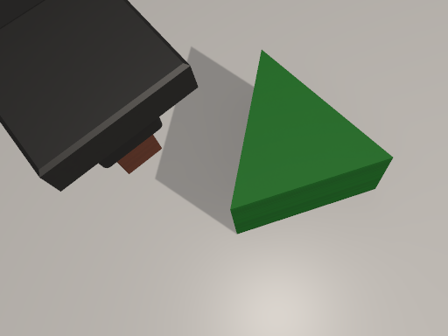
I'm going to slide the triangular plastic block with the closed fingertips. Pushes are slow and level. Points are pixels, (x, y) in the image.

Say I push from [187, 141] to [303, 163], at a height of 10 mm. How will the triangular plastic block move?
It slides along with almost no turn.
